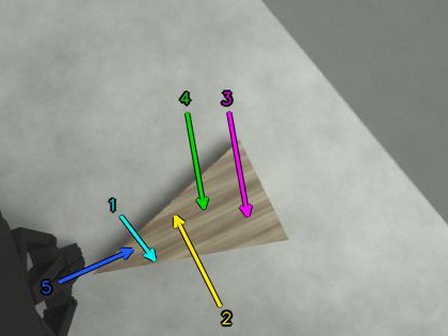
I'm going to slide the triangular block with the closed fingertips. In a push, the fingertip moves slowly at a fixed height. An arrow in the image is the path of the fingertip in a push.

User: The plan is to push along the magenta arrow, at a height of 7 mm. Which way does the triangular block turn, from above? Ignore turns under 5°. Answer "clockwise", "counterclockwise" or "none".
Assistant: clockwise
